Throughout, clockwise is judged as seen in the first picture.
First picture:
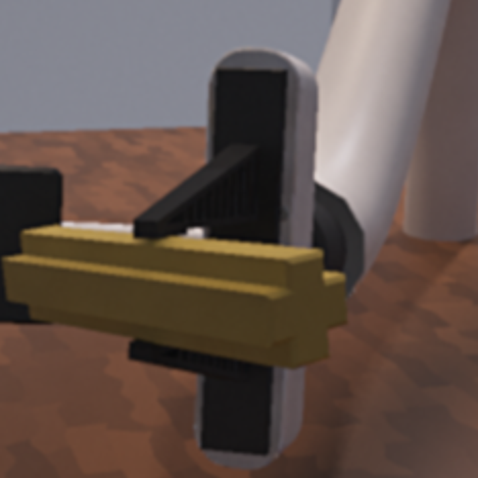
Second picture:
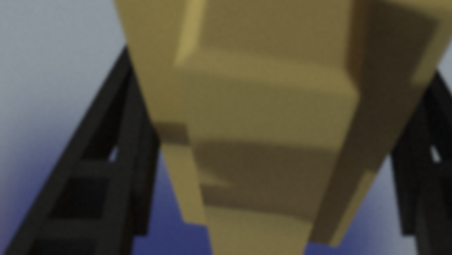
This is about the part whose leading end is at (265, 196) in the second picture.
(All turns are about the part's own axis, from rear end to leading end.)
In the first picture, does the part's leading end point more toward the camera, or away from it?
toward
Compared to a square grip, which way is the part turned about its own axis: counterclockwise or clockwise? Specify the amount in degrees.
counterclockwise, 8 deg
